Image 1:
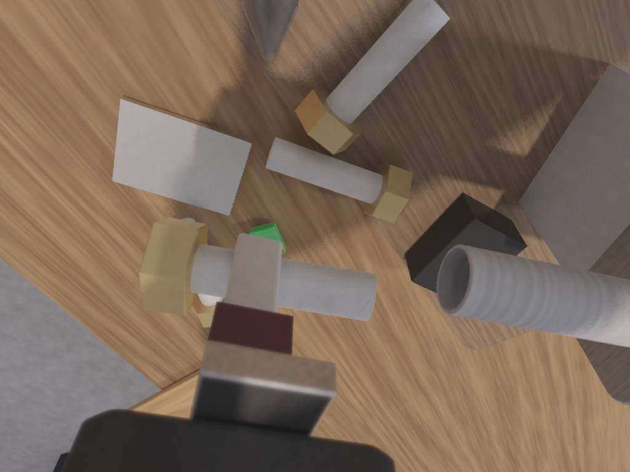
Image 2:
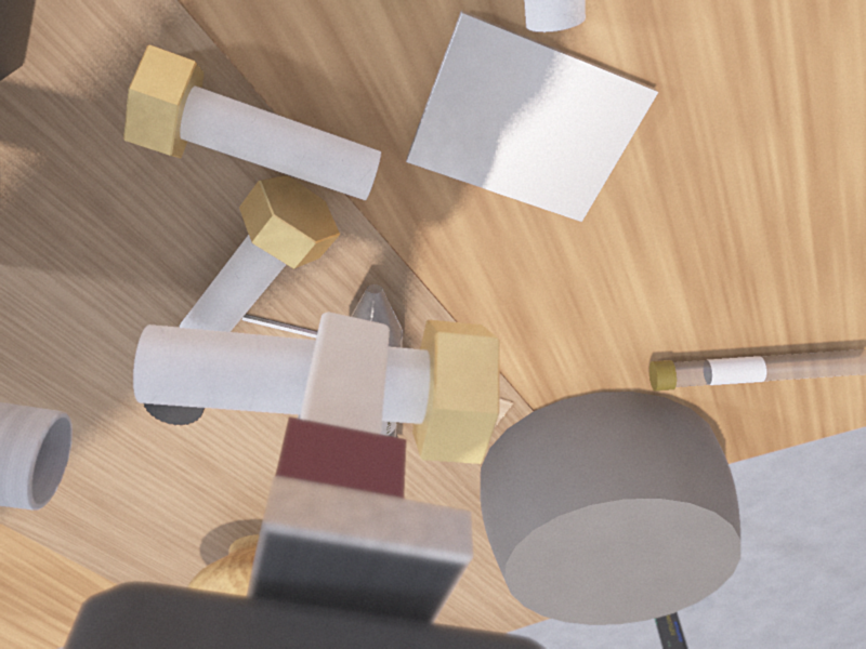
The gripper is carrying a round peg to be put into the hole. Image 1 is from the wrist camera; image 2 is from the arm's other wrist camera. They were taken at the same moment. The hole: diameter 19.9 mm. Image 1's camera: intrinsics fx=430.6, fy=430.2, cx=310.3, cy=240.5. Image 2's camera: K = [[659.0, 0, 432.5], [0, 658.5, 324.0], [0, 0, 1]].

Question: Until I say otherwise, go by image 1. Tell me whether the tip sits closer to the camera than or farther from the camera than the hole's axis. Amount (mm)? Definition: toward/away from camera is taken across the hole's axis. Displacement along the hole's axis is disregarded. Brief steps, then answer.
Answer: Image 1: tip at [370, 297], hole at [452, 278]
Image 2: tip at [145, 363], hole at [52, 460]
Let g be the gap along the axis, d the offset away from image 1's camera, and s the offset downward in image 1
s ≈ 11.2 mm
In image 1 it looks 26.8 mm out along the axis: 0.89 g + 0.45 d - 0.02 s = 26.8
In image 2 it looks -23.3 mm across the axis (down is positive): -0.99 d + 0.11 s = -23.3
Solving: g = 17.8 mm, d = 24.8 mm
So: Farther, 24.8 mm
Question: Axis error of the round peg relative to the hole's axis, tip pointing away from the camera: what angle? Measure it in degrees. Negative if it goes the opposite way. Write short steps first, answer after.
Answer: If it were straight, the round peg would be seen about 73° from end-on
It's seen about 77° from end-on
Its tail end leans 77 - 73 = 4° farther from the camera, so its tip points closer to the camera
So: -4
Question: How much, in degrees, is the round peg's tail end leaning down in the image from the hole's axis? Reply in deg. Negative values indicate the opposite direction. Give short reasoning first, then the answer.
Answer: Tip at [370, 297]
50 mm back along its center line: [233, 274]
If it were straight, that would be at [233, 272]
The difference has a component of 2.6 px down in the image
At about 2.86 px/mm, that's 2.6 / 2.86 = 0.9 mm
Its tail end leans asin(0.9 / 50) = 1° that way, so its tip points up in the image
So: 1
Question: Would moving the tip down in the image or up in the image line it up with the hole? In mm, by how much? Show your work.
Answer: Tip at [370, 297], hole at [452, 278]
Gap along the axis ≈ 17.7 mm
Pushed straight in, it lands at [415, 305]
Its miss has a component of 32.8 px down in the image
Scale that way ≈ 2.93 px/mm
Offset = 32.8 / 2.93 = 11.2 mm
So: Up, 11.2 mm
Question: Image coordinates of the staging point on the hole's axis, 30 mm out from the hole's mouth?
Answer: [361, 261]
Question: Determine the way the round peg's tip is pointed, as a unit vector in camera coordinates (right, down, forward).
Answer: [0.98, 0.17, 0.06]
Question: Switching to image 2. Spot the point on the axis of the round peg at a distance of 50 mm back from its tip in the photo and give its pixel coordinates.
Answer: [369, 382]
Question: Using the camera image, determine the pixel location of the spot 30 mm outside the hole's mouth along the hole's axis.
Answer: [187, 478]
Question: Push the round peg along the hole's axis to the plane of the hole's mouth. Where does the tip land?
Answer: [61, 349]
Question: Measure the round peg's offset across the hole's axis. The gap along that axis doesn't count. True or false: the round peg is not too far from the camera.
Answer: True
